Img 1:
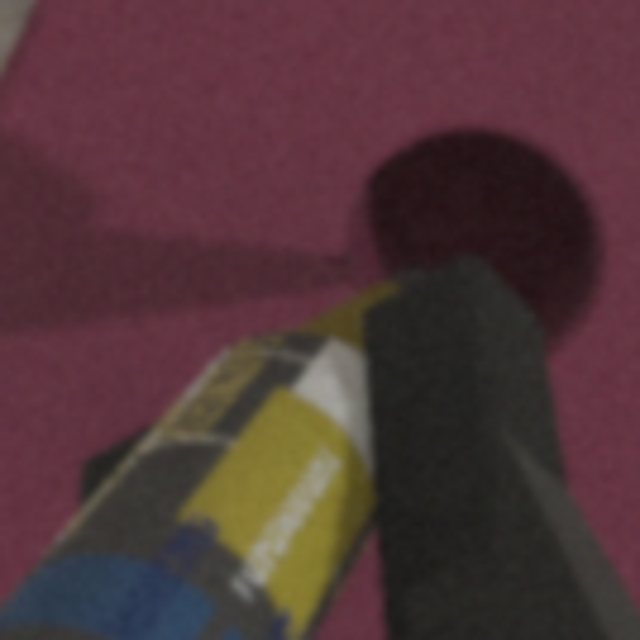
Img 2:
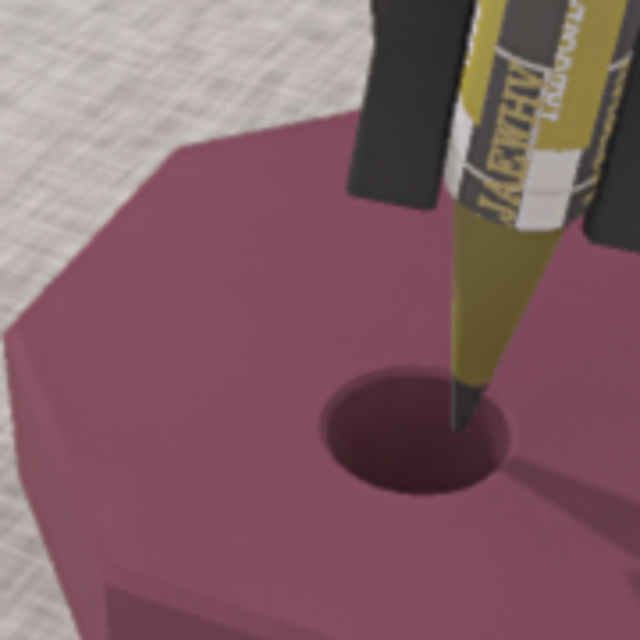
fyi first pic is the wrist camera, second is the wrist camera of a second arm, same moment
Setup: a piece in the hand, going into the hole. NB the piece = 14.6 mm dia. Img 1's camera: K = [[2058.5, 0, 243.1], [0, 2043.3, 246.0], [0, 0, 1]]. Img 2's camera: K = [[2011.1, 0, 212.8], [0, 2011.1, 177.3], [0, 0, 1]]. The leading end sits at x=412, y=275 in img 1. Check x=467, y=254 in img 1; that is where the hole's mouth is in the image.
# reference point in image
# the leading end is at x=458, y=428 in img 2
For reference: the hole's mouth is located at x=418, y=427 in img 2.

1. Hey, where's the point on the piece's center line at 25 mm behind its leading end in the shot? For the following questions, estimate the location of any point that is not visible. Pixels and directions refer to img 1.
x=331, y=389
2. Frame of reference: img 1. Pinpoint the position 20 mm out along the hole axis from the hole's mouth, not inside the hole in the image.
x=451, y=330
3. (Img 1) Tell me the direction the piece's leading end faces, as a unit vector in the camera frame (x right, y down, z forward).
[0.30, -0.30, 0.91]
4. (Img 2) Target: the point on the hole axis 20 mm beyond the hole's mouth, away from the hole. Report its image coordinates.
x=423, y=278
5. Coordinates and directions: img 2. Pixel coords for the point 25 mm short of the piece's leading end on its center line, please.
x=501, y=248
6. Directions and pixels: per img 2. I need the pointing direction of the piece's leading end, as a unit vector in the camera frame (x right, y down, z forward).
[-0.10, 0.80, 0.60]
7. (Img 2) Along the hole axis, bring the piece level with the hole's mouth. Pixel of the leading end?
x=458, y=437
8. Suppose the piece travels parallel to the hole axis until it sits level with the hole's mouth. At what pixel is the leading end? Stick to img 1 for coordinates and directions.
x=414, y=271
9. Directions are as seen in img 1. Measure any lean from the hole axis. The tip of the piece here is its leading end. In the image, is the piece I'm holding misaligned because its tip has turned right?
Yes
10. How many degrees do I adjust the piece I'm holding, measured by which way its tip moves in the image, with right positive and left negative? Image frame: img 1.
-7.2°
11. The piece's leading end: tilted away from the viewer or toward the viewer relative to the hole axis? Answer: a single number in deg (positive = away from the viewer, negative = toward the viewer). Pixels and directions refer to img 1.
-4.4
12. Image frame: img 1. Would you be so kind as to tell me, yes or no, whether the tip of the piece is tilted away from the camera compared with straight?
No
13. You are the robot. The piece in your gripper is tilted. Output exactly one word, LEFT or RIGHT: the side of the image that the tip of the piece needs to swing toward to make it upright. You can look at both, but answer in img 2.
RIGHT
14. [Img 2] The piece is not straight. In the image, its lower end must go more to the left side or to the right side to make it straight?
right
